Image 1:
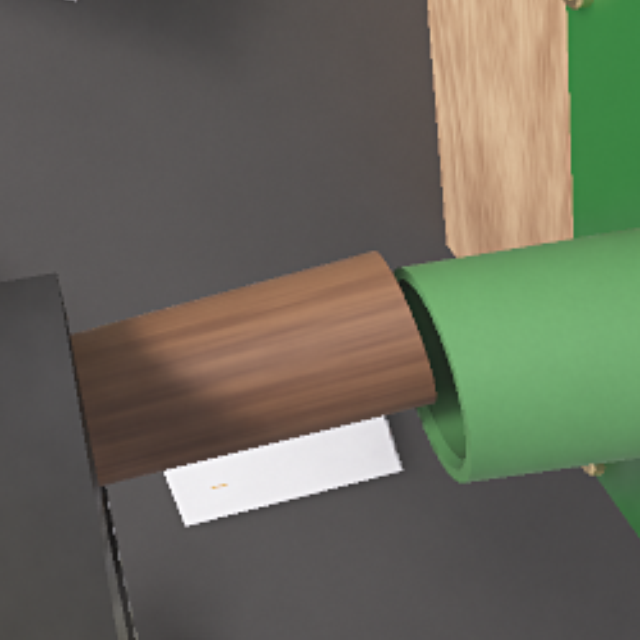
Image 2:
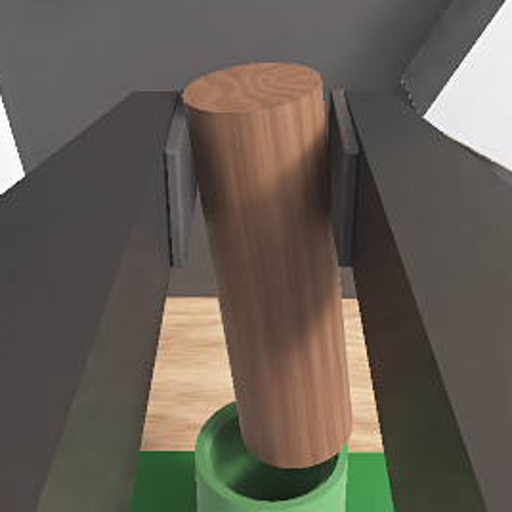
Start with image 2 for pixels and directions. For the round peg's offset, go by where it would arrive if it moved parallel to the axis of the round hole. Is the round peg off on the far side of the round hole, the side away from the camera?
Yes
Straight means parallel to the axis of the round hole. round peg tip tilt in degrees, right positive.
7
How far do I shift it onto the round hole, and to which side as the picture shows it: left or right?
4 mm to the left
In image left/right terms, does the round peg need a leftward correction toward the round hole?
Yes
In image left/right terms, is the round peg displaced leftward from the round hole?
No
